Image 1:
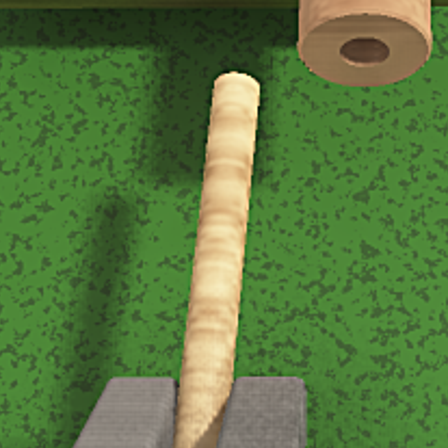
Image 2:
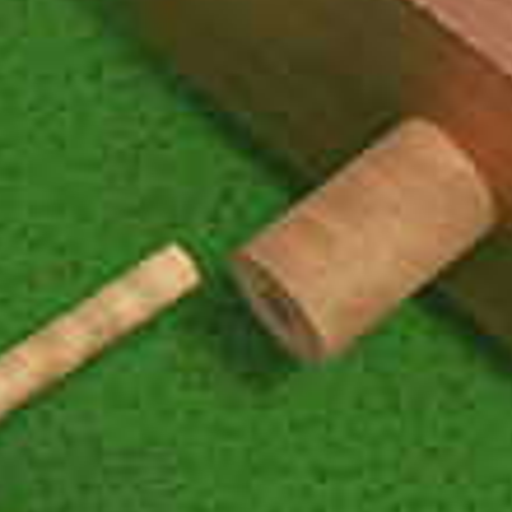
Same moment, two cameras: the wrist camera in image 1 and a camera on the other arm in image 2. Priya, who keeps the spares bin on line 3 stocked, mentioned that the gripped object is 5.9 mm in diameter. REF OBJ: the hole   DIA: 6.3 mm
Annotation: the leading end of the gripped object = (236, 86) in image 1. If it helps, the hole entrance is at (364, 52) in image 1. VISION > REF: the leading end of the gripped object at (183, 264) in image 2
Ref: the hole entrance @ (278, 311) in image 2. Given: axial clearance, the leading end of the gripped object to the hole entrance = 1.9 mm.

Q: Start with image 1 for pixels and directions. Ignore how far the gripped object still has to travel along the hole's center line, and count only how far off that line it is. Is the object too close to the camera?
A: No.
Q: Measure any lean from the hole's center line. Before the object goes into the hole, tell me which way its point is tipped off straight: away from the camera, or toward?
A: Away
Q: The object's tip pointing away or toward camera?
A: away
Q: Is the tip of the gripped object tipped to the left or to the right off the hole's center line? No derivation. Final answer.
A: right
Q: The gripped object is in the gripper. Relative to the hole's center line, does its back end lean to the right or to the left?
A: left
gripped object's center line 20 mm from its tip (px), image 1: (222, 221)
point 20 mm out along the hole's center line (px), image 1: (363, 195)
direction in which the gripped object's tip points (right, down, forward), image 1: [0.06, -0.90, 0.43]
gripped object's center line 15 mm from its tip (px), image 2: (84, 331)
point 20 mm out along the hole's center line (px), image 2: (146, 416)
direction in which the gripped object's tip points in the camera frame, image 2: [0.73, -0.59, 0.34]
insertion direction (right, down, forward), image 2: [0.71, -0.64, 0.29]
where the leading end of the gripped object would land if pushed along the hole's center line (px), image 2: (195, 255)
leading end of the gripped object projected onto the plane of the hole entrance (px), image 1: (237, 74)
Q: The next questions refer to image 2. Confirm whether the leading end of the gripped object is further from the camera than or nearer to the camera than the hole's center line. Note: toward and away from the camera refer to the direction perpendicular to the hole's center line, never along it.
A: further
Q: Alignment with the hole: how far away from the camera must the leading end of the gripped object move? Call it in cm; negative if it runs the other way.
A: -1.30
